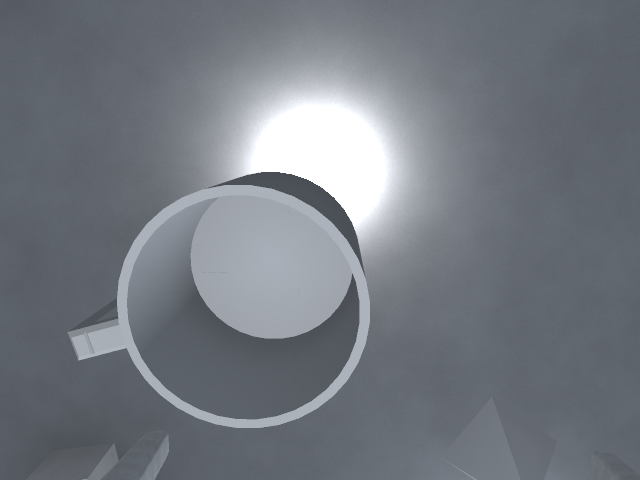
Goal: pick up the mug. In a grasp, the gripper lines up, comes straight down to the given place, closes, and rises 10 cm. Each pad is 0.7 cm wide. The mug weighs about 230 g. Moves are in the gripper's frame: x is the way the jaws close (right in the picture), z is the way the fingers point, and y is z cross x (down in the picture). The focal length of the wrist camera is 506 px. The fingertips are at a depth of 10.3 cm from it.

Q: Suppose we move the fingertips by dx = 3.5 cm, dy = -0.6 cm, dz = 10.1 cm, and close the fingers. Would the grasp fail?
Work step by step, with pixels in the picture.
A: Open fingertips: (337, 287) and (556, 295)
Their height above the table: 5.2 cm
Way in: clear.
The fingers overlap it by 2.9 cm from their tips.
Width at the pads: 0.3 cm
Once gripped, the pads press on it head-on.
Weight: about 230 g
Center of mass: (250, 280), 4.7 cm horizontally from the middle of where it's gripped
The pads can hold that.
Answer: No.

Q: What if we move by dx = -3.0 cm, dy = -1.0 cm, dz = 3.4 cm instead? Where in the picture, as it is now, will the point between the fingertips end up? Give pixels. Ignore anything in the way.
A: (256, 338)

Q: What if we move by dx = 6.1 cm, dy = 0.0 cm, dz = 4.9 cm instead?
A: (570, 363)
